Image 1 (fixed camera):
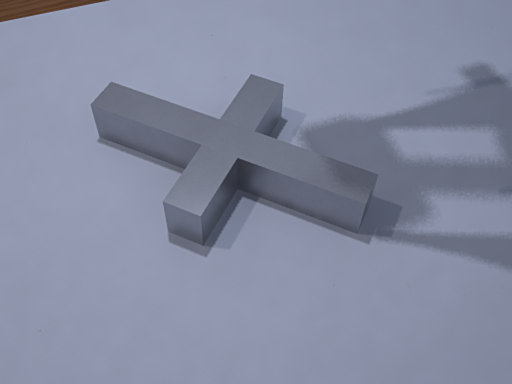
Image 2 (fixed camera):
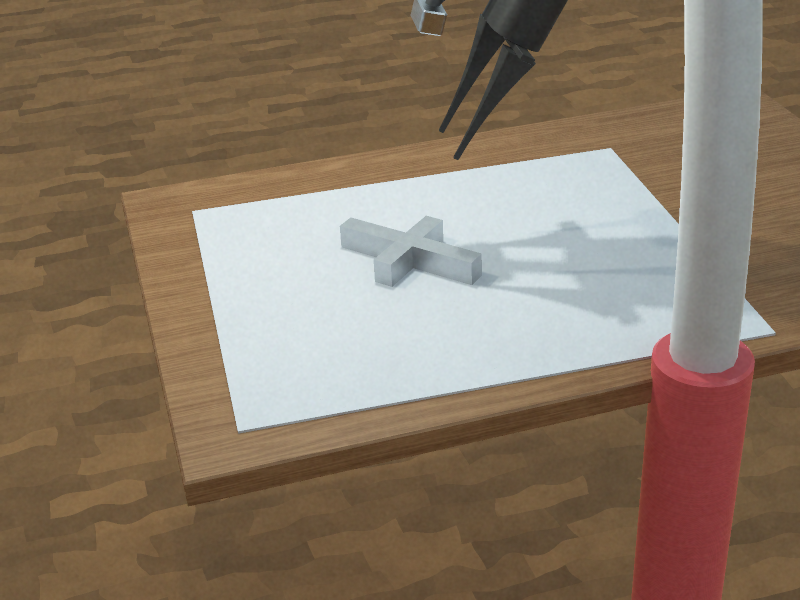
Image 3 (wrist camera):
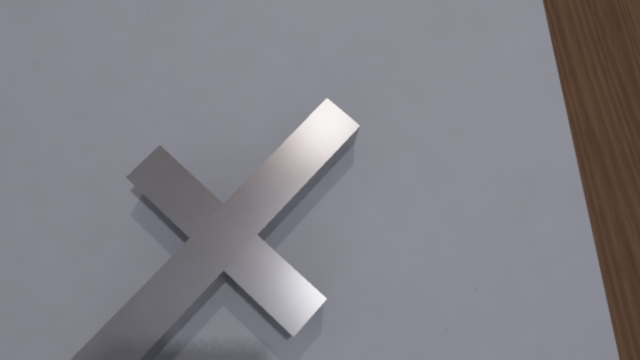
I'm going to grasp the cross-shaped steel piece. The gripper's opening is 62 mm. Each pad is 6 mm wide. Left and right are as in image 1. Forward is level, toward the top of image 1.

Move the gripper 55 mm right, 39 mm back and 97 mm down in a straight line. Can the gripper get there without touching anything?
Yes
